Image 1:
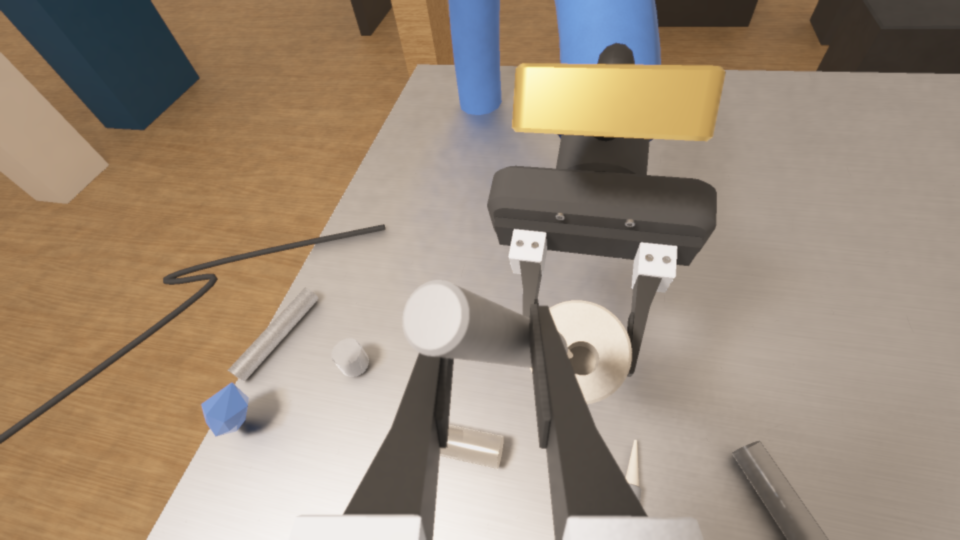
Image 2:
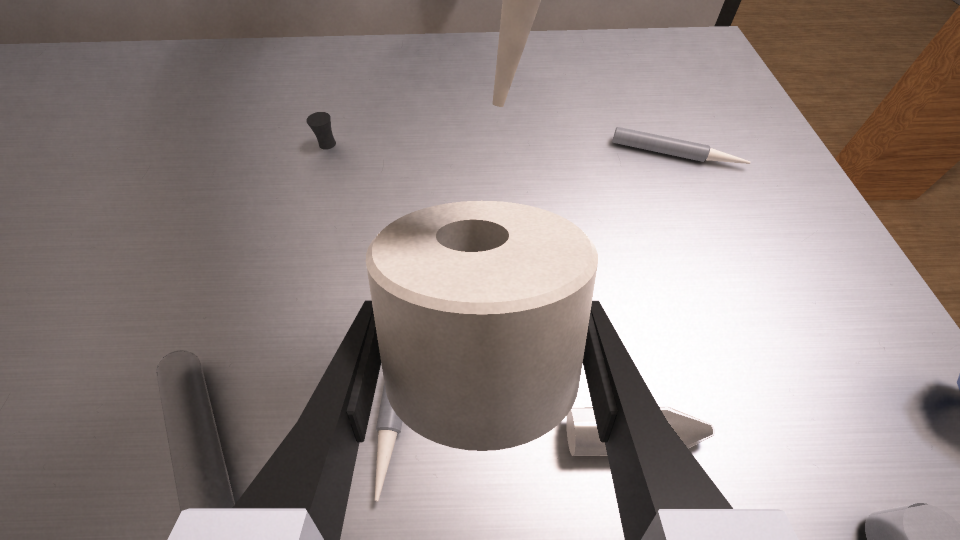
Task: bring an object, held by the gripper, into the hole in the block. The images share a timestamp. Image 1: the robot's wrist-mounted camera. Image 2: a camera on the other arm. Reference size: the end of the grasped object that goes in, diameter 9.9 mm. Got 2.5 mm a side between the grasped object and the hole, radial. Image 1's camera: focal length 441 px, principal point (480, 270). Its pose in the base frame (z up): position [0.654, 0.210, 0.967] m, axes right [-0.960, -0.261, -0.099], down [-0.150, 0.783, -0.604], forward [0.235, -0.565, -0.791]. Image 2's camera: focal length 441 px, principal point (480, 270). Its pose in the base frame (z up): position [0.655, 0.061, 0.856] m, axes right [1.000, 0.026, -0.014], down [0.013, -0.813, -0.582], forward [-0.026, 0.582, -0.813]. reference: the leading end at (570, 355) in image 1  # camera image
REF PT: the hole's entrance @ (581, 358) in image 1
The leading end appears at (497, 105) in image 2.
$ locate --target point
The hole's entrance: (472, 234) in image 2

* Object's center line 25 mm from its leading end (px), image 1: (553, 350)
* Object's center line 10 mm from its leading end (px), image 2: (511, 43)
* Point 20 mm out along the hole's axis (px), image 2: (471, 134)
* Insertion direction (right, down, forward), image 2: [0.00, 0.86, 0.51]
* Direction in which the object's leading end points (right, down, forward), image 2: [-0.21, 0.85, 0.48]
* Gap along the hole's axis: 24.9 mm
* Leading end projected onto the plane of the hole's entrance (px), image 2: (495, 232)
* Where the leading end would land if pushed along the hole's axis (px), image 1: (570, 358)
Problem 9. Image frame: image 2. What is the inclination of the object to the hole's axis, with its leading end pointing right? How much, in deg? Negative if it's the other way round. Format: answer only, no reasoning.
-12.3
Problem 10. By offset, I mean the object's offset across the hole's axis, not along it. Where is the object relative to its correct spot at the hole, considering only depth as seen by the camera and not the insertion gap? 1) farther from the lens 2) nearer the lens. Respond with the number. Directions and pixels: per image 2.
1
